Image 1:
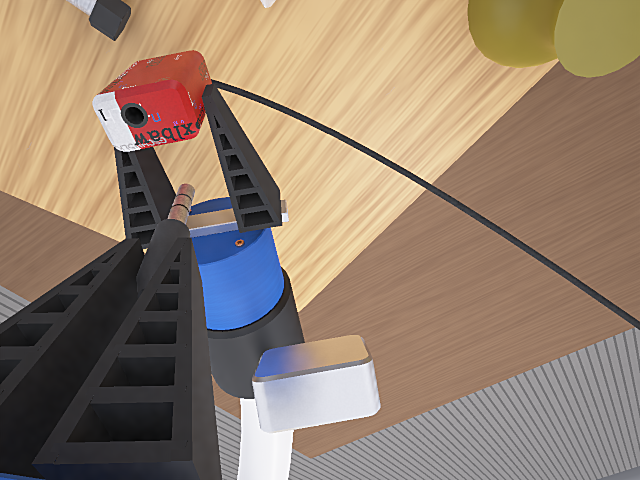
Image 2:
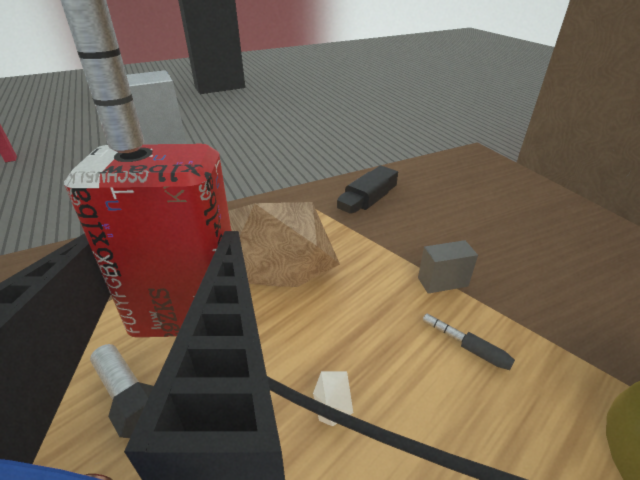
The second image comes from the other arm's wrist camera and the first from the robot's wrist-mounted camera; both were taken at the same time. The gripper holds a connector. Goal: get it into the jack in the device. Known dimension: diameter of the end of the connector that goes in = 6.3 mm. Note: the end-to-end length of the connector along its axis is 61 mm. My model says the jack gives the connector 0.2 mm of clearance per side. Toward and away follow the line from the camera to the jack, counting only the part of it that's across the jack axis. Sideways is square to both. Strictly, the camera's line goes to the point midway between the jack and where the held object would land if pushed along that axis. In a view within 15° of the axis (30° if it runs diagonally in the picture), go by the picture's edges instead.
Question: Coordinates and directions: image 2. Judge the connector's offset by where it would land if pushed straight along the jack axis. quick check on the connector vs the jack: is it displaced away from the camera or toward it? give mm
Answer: toward the camera, 30.7 mm
